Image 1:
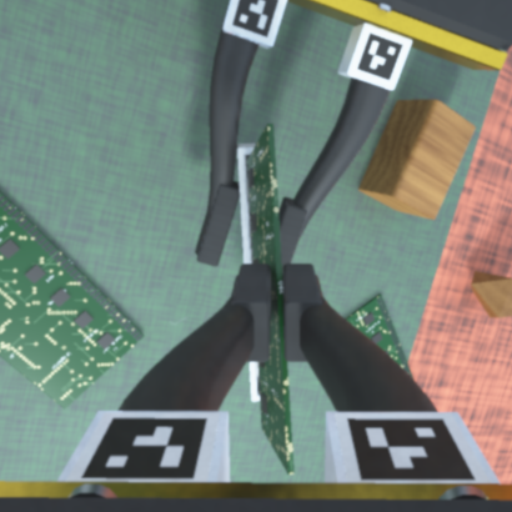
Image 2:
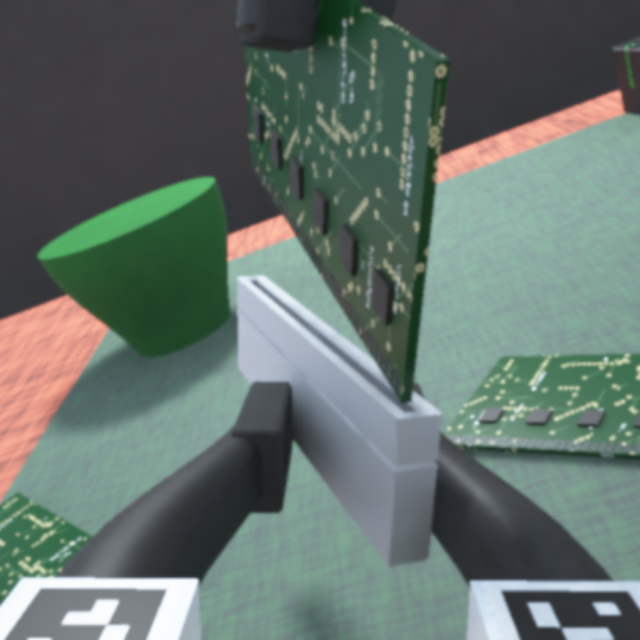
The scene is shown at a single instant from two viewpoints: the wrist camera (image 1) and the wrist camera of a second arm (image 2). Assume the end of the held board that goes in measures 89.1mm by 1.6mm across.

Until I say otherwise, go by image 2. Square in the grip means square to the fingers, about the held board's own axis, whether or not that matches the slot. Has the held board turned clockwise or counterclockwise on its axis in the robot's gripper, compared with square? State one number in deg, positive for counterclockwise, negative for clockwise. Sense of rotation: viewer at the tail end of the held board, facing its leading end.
3
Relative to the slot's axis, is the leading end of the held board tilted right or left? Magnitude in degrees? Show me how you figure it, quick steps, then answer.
Leading end at (312, 257)
30 mm back along its center line: (313, 87)
If it were straight, that would be at (316, 79)
The difference has a component of 2.4 px left
At about 6.09 px/mm, that's 2.4 / 6.09 = 0.4 mm
Its tail end leans asin(0.4 / 30) = 1° that way, so its leading end points right
So: Right, 1°
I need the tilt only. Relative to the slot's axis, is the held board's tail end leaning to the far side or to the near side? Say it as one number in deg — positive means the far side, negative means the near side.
-18
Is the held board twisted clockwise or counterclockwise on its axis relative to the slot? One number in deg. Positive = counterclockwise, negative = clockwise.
-1
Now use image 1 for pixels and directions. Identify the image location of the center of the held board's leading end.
(256, 294)
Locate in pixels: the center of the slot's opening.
(254, 282)
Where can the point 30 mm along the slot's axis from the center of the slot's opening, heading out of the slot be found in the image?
(258, 311)
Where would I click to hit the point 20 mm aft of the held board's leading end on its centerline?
(265, 295)
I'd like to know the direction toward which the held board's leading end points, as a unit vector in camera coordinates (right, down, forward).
[-0.16, 0.04, 0.99]
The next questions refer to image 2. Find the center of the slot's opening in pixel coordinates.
(311, 326)
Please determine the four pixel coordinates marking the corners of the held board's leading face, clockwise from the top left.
(253, 169), (260, 168), (405, 393), (395, 395)
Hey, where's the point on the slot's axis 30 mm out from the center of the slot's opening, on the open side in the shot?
(314, 161)
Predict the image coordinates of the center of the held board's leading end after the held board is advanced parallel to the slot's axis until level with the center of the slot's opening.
(311, 326)
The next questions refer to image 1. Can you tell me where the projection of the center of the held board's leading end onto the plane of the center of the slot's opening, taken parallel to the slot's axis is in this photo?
(254, 282)
